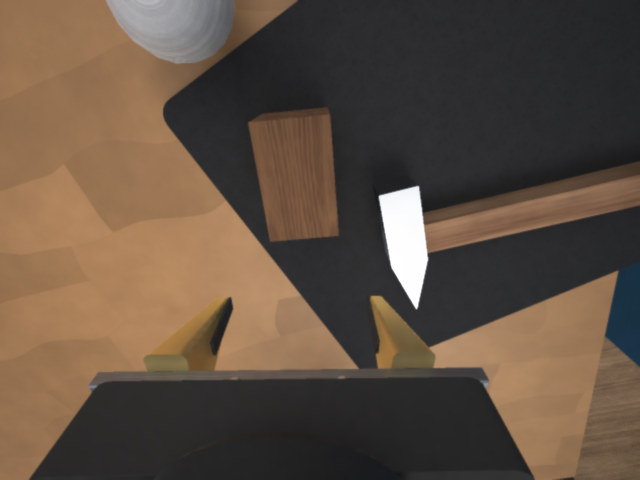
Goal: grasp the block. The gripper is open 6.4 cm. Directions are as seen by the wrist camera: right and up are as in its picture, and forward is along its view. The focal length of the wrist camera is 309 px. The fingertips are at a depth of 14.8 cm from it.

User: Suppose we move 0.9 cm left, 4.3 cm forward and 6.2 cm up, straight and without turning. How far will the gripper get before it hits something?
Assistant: All the way
